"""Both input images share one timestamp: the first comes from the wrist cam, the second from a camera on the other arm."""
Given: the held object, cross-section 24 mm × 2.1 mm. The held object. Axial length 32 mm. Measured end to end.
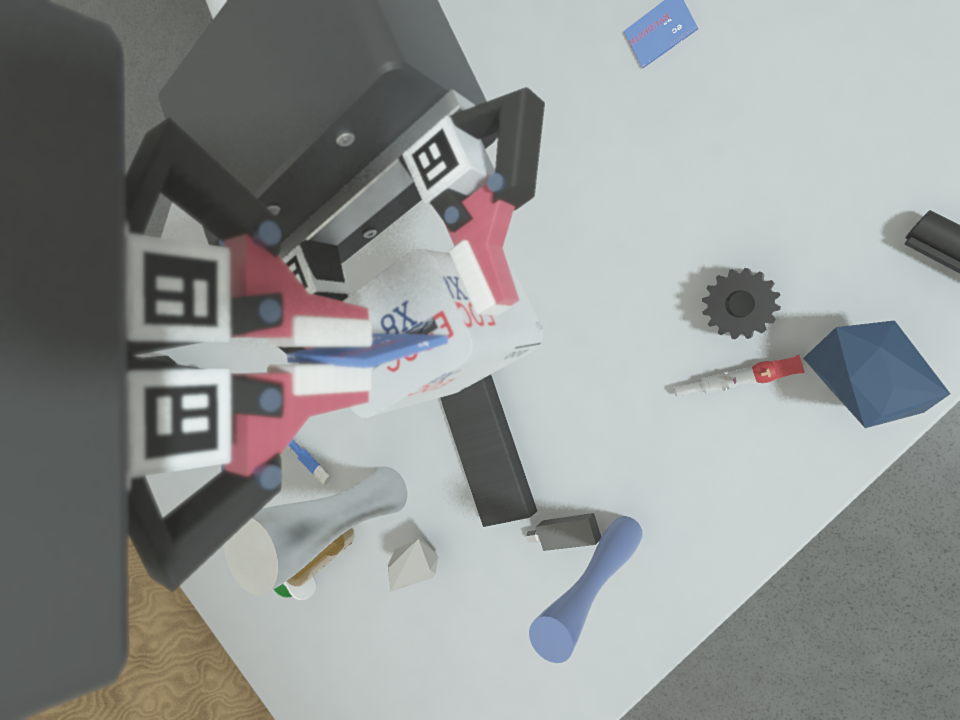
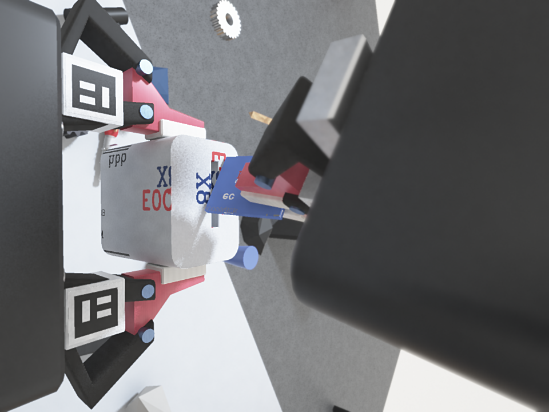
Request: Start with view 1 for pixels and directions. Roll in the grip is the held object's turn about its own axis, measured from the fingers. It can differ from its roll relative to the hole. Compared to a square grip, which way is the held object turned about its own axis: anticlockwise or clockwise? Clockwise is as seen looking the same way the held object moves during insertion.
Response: clockwise

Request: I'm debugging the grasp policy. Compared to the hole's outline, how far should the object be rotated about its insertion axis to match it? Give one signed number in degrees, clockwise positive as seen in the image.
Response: -28.5°

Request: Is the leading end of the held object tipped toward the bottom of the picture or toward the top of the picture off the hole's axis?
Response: up

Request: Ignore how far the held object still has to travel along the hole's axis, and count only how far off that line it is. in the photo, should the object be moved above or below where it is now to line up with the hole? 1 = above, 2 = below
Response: 2

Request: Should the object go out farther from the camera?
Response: Yes

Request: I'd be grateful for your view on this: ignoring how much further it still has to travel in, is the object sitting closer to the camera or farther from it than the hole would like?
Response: closer
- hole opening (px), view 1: (401, 343)
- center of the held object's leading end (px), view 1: (410, 338)
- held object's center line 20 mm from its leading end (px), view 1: (361, 351)
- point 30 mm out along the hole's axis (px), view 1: (320, 352)
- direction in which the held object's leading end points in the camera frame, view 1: [0.49, -0.19, 0.85]
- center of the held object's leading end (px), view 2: (216, 183)
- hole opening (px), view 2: (215, 194)
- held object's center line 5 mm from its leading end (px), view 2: (227, 184)
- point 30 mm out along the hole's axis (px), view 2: (279, 193)
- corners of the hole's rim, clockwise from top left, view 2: (211, 161), (218, 161), (218, 227), (212, 227)
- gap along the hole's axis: 1 mm
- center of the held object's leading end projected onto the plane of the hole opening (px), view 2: (215, 183)
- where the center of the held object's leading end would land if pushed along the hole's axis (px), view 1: (412, 337)

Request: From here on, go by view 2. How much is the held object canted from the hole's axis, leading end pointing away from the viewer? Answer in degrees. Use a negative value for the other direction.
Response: -4.8
